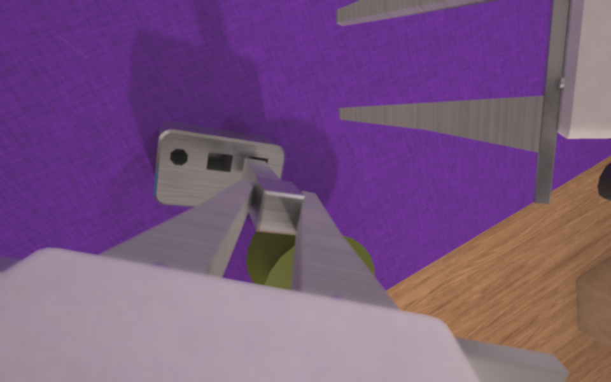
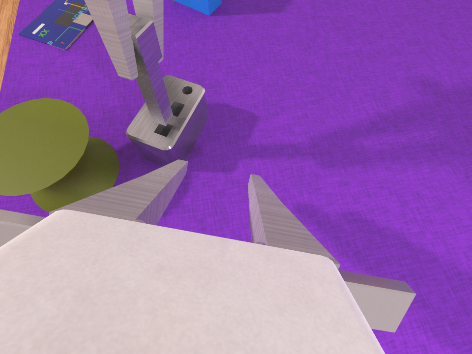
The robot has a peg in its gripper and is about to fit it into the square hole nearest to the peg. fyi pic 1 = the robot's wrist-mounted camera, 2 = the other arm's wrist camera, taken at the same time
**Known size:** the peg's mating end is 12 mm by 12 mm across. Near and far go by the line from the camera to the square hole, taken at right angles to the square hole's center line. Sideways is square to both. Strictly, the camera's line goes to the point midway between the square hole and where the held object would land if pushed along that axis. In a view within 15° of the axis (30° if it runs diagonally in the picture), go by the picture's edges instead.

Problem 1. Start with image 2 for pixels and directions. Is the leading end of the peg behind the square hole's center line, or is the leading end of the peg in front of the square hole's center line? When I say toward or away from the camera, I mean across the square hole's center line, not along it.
behind

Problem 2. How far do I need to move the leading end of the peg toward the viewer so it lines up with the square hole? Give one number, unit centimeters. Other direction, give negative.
0.30

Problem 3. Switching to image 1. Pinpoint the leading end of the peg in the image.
[253, 169]

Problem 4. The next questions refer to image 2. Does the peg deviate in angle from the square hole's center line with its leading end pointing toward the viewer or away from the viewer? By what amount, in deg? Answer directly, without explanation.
3° toward

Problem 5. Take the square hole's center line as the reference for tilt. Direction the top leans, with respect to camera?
Away from the camera.

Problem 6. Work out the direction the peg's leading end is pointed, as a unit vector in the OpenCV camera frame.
[-0.05, 0.46, 0.89]

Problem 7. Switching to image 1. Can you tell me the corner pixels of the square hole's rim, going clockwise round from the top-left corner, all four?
[249, 156], [268, 158], [265, 177], [246, 175]

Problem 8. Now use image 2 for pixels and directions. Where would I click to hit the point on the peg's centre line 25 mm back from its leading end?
[155, 96]

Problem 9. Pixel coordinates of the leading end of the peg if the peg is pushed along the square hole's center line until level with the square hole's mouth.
[166, 124]

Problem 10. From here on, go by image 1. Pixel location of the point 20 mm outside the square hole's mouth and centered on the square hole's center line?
[265, 175]

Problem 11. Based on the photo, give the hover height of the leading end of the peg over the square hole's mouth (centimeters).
0.92

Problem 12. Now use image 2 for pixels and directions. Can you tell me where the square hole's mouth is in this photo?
[163, 129]

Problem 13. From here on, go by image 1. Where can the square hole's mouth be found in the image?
[257, 167]

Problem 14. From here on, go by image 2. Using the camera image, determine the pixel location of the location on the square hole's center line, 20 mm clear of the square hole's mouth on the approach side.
[156, 114]

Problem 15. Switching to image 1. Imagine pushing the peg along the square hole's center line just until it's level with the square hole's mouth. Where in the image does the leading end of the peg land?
[250, 166]

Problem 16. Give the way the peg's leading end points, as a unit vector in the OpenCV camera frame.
[-0.28, -0.30, 0.91]

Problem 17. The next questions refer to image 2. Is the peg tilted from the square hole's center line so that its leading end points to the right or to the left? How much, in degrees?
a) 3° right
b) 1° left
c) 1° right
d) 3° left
d

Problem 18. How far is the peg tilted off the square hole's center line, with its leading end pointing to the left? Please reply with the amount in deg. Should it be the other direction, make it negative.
3

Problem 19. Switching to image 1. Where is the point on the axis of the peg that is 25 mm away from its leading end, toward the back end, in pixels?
[260, 180]

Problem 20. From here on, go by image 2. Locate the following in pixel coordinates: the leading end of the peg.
[163, 118]

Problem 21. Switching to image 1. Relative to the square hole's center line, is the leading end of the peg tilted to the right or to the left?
right

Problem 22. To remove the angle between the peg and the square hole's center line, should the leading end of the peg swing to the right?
no
